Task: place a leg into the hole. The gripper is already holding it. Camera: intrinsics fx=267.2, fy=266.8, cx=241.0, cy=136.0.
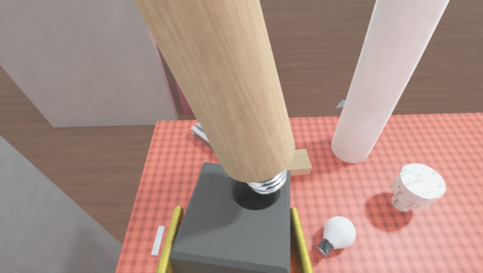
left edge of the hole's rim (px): [231, 187]
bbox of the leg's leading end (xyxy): [248, 161, 285, 193]
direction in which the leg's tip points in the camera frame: [0.28, 0.65, 0.70]
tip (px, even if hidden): [266, 176]
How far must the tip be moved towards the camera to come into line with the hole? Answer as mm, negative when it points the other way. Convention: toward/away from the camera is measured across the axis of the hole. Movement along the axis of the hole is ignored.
+4
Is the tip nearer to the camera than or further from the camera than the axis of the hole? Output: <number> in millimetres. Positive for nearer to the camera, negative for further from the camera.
-4
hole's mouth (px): [254, 189]
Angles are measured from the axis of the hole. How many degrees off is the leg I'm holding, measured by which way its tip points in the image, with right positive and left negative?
15°
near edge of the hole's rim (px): [252, 208]
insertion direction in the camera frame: [0.00, 0.79, 0.62]
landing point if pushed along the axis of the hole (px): [266, 182]
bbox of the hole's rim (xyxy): [231, 173, 277, 208]
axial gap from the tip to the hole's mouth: 3 mm
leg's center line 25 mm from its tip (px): [250, 134]
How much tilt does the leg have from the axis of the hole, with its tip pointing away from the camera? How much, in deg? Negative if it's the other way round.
+11
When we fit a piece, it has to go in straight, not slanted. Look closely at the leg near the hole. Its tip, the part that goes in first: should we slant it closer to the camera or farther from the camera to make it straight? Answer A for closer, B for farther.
A
